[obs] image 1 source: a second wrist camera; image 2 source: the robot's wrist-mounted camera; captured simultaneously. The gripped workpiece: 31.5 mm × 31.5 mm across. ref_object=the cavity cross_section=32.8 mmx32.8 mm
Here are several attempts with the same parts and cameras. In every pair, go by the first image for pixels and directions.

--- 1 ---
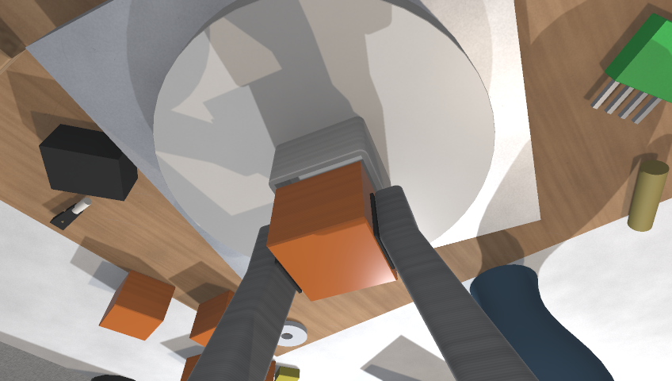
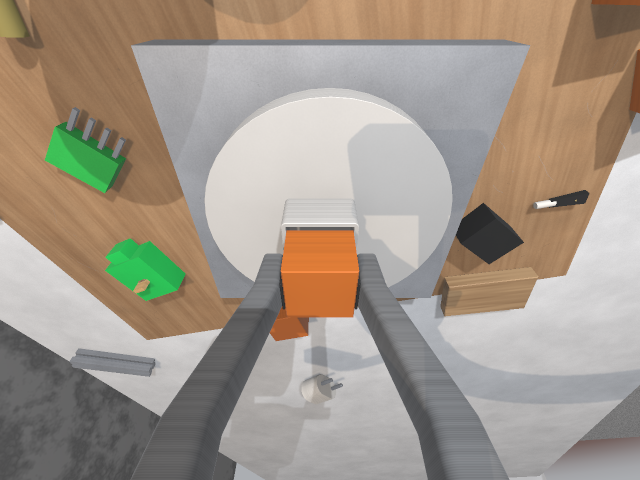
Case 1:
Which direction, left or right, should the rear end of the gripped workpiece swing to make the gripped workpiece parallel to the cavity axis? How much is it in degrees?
0°

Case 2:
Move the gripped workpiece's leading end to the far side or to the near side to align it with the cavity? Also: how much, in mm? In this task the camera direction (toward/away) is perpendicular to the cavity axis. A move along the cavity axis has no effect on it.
0.0 mm

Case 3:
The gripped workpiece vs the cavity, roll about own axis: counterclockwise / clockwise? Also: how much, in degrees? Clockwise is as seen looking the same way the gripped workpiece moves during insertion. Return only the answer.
0°

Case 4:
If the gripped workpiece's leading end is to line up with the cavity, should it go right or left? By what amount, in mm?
0.0 mm

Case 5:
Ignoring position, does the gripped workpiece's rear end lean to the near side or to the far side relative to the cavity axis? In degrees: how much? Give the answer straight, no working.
0°
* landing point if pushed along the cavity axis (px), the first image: (334,202)
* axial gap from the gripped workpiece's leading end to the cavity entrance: 1.4 mm

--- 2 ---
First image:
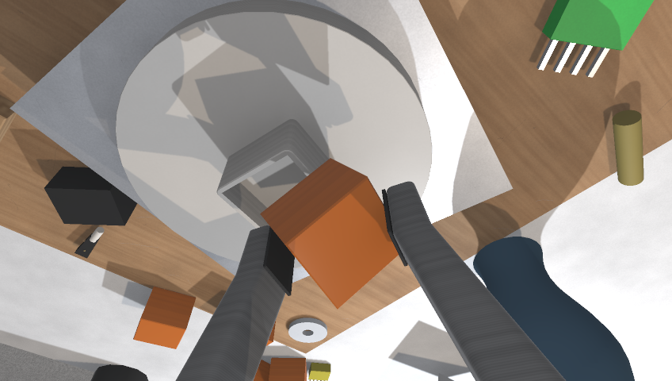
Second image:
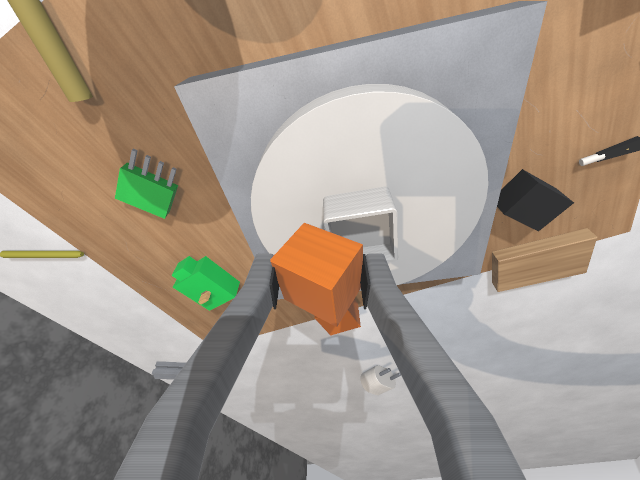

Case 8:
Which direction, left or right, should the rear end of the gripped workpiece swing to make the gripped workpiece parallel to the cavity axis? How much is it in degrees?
left, 23°

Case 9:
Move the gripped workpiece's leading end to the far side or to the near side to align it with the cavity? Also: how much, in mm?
far side, 6.0 mm

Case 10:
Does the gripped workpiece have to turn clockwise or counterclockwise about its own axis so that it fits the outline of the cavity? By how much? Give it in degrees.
counterclockwise, 7°

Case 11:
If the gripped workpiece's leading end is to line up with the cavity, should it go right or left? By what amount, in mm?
left, 14.8 mm

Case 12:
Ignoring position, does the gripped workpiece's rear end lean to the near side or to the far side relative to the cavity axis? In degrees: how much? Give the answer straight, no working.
near side, 26°
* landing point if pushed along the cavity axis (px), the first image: (319,194)
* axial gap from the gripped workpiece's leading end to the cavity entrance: 12.4 mm

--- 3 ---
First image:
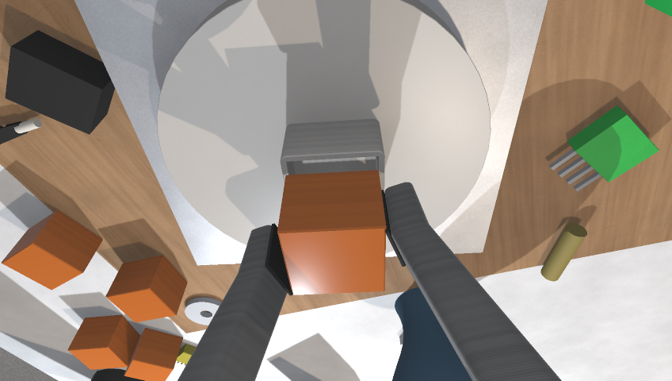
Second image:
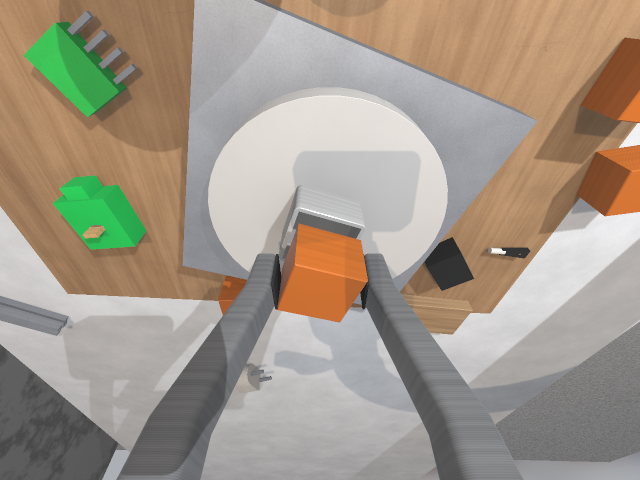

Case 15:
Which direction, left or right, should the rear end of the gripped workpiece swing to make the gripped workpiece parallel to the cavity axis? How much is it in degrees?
0°

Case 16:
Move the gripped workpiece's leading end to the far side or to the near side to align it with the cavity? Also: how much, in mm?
far side, 0.6 mm

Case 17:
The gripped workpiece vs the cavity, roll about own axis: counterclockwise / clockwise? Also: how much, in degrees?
0°

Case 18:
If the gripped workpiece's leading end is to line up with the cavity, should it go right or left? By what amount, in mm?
right, 0.1 mm

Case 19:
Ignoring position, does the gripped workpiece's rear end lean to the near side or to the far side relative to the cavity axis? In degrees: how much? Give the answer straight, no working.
0°
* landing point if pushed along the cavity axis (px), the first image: (335,192)
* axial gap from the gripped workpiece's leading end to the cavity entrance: 7.1 mm

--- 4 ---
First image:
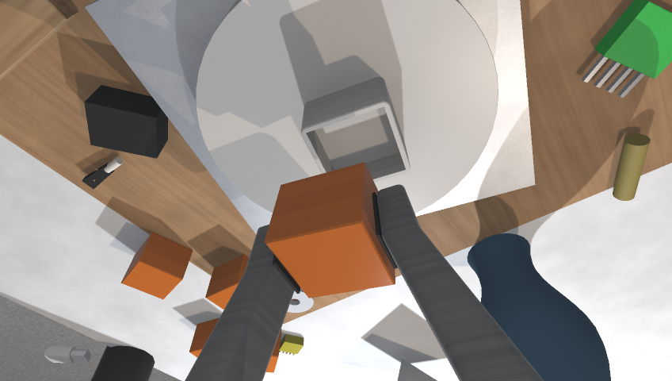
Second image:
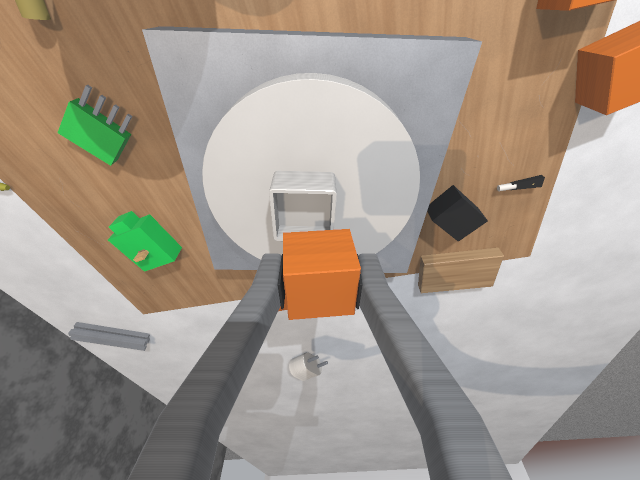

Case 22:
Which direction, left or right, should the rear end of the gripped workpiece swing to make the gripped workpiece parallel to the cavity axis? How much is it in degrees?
right, 5°

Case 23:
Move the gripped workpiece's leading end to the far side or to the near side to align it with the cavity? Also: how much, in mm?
near side, 1.7 mm

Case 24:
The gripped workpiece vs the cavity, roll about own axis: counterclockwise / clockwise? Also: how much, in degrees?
counterclockwise, 2°

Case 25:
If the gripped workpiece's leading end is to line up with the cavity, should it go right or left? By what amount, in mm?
right, 8.1 mm

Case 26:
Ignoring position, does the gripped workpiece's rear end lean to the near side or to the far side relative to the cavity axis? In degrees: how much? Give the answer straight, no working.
far side, 2°
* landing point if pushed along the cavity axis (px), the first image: (338,156)
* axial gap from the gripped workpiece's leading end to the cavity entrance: 29.8 mm

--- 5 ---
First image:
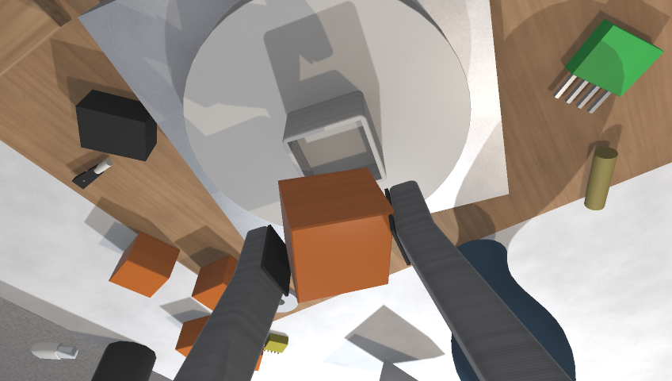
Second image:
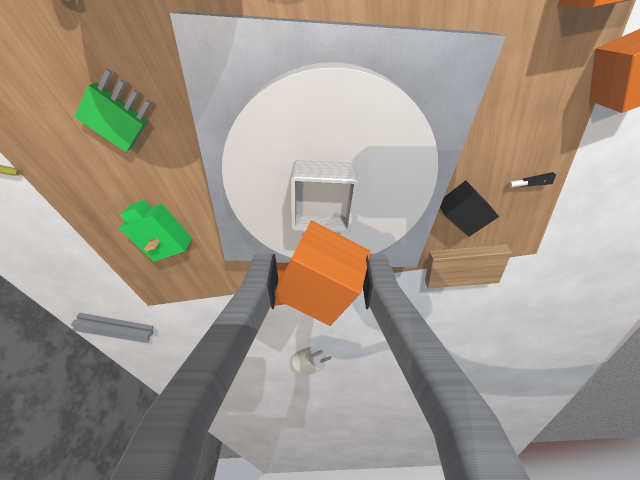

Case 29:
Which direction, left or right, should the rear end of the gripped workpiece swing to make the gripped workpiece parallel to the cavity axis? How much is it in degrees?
left, 14°

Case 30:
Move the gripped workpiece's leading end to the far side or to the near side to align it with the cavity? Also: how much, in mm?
far side, 3.9 mm

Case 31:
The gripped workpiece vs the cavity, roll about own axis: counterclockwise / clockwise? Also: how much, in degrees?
clockwise, 20°

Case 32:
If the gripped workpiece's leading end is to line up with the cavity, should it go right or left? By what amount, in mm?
right, 4.5 mm

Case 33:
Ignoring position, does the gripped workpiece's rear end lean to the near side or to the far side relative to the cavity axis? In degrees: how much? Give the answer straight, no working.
near side, 7°
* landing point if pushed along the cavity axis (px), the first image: (326,154)
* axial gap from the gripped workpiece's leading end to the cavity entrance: 34.9 mm
